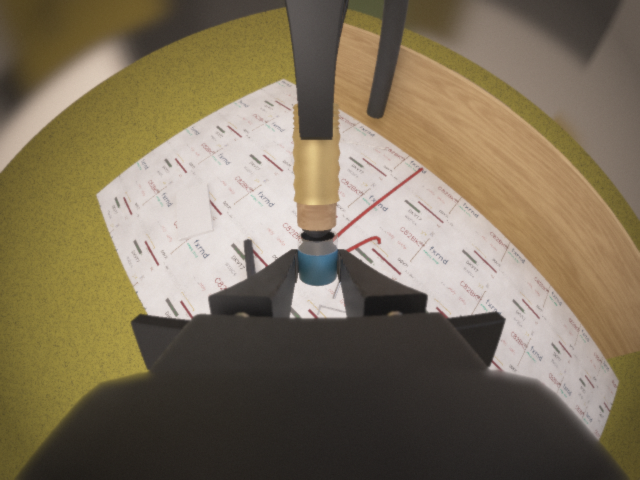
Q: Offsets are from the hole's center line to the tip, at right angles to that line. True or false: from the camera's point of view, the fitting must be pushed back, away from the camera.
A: True
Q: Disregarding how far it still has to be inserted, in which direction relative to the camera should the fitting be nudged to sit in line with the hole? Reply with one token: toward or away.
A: away
